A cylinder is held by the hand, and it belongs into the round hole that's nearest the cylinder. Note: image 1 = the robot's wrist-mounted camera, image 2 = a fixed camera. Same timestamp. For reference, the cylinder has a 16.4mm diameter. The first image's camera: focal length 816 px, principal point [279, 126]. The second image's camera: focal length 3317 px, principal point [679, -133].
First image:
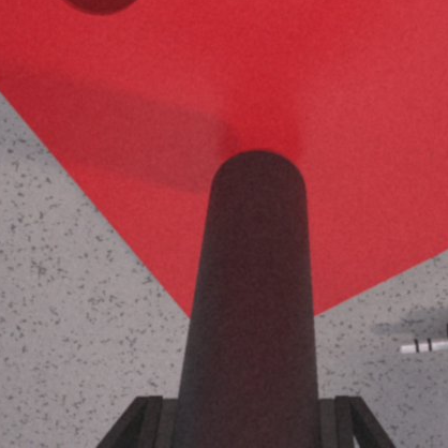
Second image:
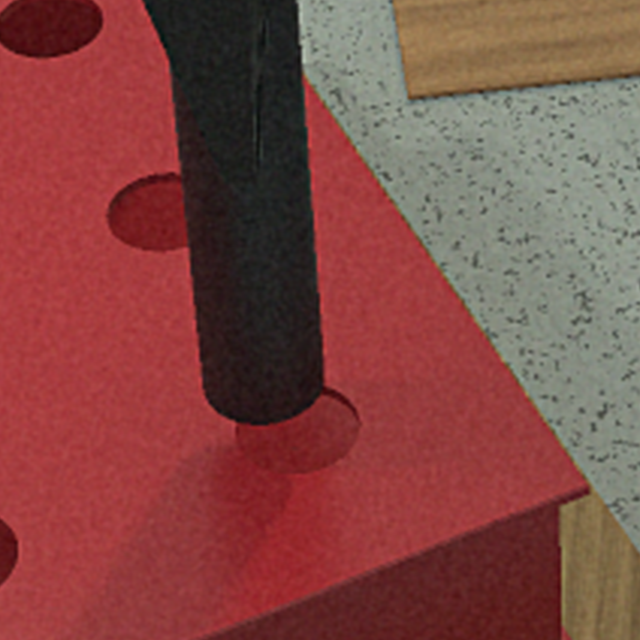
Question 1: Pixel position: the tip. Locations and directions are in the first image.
[258, 193]
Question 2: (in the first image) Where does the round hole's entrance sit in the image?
[259, 189]
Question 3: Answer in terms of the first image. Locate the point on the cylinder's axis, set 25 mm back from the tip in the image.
[254, 280]
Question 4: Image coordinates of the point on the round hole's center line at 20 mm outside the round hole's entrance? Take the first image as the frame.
[256, 250]
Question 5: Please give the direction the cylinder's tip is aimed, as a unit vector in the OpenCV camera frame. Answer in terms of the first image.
[0.00, -0.42, 0.91]
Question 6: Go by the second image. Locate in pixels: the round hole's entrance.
[297, 428]
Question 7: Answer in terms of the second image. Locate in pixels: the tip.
[264, 380]
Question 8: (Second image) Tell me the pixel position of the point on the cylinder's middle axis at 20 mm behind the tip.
[254, 272]
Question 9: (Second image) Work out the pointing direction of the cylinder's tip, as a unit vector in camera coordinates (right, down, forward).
[-0.01, 0.80, 0.60]
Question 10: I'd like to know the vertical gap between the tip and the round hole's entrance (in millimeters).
8.7 mm
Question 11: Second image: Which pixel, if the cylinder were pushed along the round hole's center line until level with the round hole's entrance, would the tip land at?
[268, 425]
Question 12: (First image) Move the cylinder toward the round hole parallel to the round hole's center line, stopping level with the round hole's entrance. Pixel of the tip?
[259, 169]
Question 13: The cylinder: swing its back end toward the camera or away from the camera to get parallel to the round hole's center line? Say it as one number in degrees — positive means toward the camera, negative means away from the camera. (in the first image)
0
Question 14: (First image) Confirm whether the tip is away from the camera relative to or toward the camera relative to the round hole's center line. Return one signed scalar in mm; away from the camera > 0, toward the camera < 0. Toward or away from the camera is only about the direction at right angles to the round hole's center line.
-4.1
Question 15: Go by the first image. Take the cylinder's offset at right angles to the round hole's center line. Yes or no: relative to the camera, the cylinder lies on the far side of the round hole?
No
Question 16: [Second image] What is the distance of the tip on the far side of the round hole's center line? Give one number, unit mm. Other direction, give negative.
1.0
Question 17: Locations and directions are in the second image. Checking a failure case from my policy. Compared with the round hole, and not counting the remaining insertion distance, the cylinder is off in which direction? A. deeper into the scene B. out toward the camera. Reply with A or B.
A
